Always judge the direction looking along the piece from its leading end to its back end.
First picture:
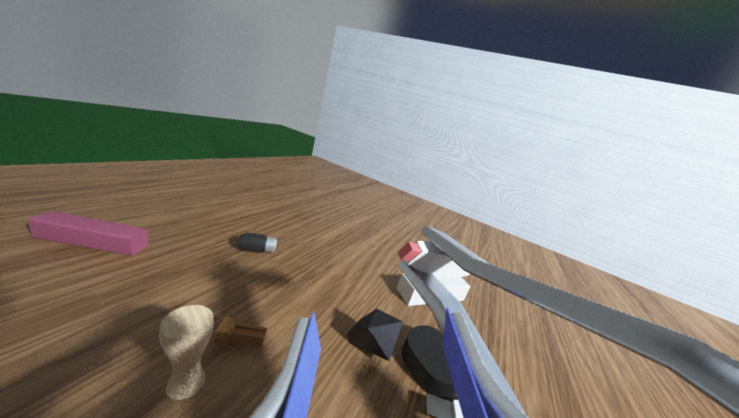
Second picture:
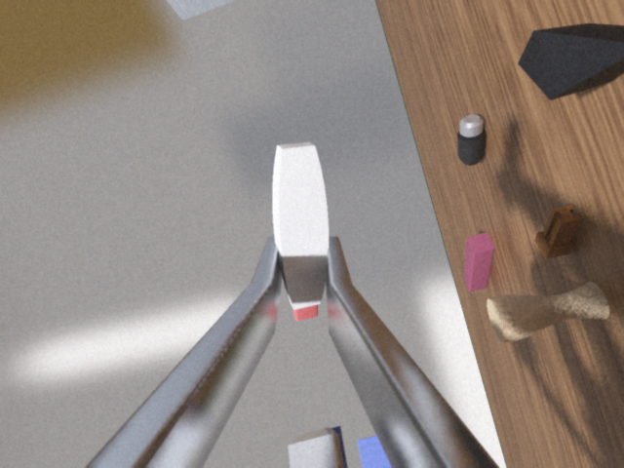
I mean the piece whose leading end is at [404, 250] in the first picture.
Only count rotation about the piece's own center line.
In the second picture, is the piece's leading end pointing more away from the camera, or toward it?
away
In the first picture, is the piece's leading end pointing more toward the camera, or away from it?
toward
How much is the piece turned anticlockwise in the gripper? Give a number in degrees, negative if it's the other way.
-17.4
